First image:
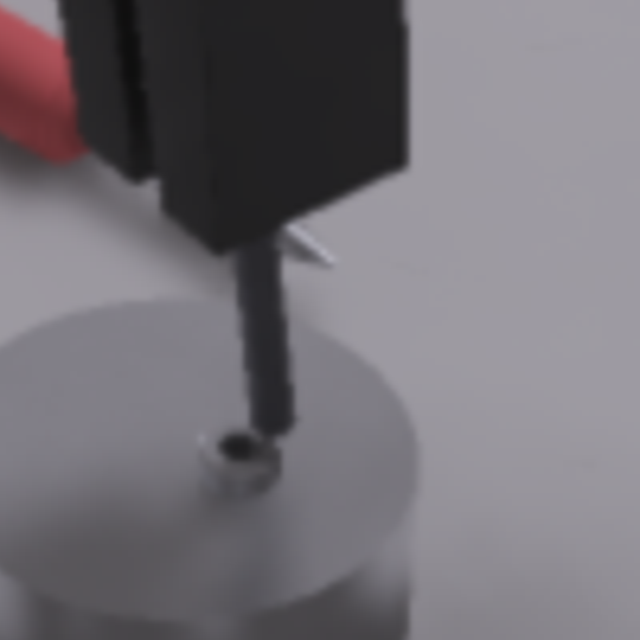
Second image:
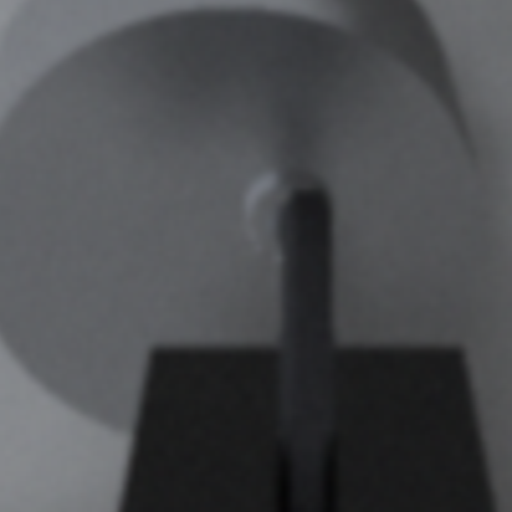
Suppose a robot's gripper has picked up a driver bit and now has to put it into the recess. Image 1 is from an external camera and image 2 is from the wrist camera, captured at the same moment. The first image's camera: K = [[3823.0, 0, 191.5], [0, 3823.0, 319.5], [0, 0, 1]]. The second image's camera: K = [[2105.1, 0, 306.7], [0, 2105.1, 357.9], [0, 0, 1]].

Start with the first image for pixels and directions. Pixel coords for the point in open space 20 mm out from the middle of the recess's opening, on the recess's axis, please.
[243, 274]
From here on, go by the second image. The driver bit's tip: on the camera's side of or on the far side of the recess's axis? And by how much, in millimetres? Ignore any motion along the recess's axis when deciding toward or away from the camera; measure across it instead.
camera's side, 2.8 mm
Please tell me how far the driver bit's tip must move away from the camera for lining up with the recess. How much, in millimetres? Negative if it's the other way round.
2.8
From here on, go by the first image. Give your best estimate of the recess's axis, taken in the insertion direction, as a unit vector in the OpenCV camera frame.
[-0.01, 0.78, 0.63]
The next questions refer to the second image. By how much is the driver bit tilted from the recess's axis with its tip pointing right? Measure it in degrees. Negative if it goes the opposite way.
4.1
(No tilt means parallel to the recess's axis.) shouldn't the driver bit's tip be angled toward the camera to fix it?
no
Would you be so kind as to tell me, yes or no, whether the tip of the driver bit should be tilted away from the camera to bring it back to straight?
Yes
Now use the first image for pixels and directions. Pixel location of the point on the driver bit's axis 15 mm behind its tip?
[260, 297]
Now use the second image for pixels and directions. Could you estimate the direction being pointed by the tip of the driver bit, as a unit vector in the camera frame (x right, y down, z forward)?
[0.00, -0.63, 0.78]
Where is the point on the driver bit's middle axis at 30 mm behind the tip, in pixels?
[307, 442]
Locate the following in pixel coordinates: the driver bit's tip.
[307, 205]
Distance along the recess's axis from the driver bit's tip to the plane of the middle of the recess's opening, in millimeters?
1.9 mm
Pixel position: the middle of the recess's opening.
[291, 224]
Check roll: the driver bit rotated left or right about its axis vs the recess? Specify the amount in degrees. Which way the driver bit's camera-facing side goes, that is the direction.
Can't tell exactly from this view: probably between 25.0° left and 4.0° right. A closer look or another angle would help.
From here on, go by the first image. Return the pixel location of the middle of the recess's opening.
[239, 446]
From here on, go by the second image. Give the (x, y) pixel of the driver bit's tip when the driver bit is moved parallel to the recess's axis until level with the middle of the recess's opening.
[305, 194]
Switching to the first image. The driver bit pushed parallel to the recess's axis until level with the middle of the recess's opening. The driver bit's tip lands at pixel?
[273, 443]
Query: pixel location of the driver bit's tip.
[273, 427]
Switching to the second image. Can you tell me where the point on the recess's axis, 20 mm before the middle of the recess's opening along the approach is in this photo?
[306, 356]
